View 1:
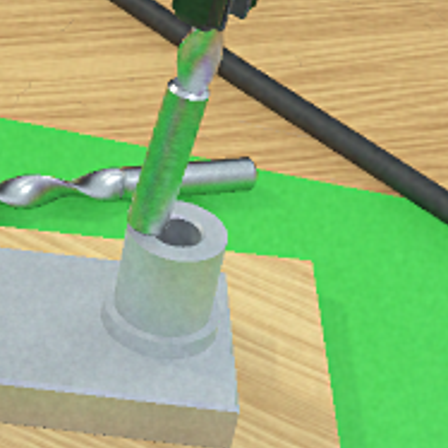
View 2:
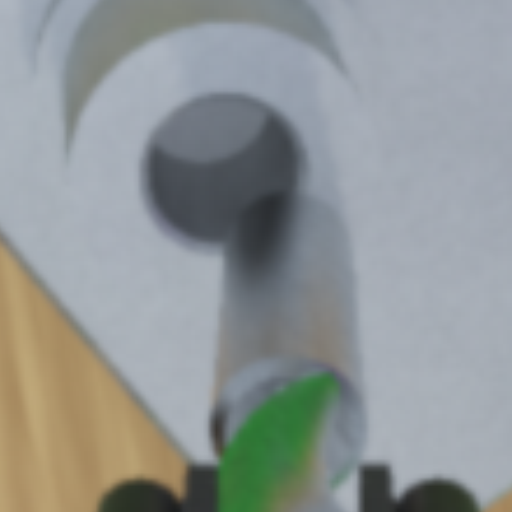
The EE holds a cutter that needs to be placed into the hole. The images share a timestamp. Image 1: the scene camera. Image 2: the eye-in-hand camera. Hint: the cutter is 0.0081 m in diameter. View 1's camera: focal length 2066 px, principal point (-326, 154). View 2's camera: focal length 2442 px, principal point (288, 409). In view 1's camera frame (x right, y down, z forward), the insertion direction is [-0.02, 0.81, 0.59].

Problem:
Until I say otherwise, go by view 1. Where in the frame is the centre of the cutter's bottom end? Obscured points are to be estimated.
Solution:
(145, 225)
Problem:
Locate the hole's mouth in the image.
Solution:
(177, 230)
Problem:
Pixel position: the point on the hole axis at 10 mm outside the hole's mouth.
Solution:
(186, 189)
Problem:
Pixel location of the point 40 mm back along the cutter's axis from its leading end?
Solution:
(200, 52)
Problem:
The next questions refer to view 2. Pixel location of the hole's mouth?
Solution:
(224, 175)
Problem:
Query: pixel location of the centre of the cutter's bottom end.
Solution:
(288, 249)
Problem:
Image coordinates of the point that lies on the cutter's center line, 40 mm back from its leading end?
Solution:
(288, 488)
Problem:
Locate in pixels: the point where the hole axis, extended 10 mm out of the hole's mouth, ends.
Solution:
(238, 226)
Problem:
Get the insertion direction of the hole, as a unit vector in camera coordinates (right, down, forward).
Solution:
[-0.10, -0.39, 0.91]
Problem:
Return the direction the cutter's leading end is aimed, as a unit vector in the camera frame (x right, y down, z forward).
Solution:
[0.00, -0.35, 0.94]
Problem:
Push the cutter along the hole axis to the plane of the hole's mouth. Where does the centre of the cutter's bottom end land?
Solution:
(287, 247)
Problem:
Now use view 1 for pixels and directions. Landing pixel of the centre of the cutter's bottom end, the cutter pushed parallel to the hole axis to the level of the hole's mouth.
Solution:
(145, 227)
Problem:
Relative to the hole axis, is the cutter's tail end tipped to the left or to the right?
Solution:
Right
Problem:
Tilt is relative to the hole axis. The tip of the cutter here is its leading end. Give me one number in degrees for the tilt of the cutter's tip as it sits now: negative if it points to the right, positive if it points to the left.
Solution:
+5°
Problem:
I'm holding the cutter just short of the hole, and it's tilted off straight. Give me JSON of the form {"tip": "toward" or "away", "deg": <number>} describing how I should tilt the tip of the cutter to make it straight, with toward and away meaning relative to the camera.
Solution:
{"tip": "away", "deg": 4}
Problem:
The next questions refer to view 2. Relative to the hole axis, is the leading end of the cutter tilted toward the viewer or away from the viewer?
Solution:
Away
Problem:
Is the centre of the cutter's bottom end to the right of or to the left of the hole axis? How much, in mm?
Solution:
Right, 2.6 mm
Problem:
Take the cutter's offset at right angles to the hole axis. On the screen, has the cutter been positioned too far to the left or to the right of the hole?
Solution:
It has been positioned too far to the right.
